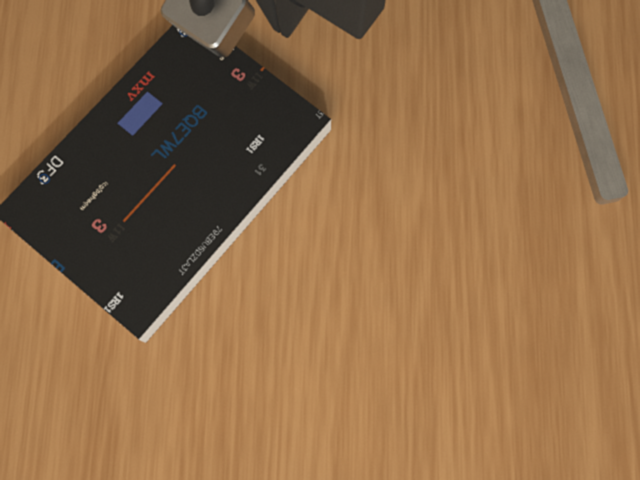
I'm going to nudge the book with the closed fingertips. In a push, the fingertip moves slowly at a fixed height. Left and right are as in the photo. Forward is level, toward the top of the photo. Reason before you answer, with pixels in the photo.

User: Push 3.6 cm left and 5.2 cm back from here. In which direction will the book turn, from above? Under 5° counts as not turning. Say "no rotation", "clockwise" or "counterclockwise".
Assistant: Center of mass: (167, 170)
Path: (283, 30) to (234, 93)
Looking along the push, its line passes 0.3 cm left of the center of mass.
That leaves almost no lever to turn it.
Answer: no rotation
